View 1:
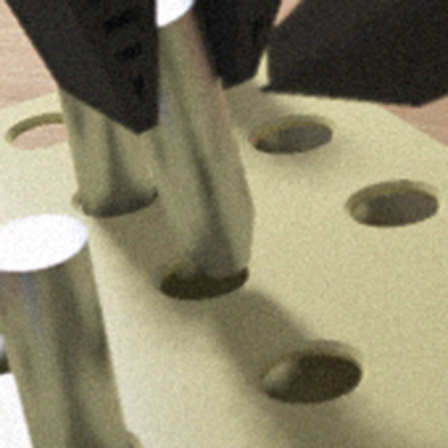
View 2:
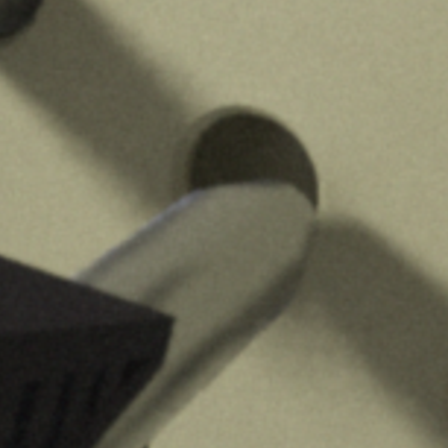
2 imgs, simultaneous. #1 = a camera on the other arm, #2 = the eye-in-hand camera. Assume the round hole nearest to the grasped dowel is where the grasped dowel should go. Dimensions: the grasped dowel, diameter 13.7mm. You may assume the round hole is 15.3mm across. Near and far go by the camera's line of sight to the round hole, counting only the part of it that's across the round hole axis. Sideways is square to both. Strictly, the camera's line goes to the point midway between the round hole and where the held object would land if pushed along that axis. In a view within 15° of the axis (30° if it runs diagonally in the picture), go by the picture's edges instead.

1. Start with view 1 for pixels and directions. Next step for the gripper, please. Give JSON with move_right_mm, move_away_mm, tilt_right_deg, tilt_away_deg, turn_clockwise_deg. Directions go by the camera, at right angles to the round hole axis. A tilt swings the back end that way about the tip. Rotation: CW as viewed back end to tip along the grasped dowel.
{"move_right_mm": -3.8, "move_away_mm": 4.7, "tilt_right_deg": 7, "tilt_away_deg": 8, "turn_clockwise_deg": 0}
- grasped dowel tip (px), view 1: (225, 260)
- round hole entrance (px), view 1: (203, 273)
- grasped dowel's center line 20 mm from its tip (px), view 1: (194, 158)
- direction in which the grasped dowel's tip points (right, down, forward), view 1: [0.26, 0.68, 0.69]
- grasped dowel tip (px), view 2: (277, 219)
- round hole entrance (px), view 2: (246, 187)
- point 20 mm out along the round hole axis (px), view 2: (125, 238)
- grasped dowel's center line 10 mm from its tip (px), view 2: (222, 264)
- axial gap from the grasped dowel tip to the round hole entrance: 4 mm
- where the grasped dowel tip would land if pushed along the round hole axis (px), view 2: (298, 209)
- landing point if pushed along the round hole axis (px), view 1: (228, 283)
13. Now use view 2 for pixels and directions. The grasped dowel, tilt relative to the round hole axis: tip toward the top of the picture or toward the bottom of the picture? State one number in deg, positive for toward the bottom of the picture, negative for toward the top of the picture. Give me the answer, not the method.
-9
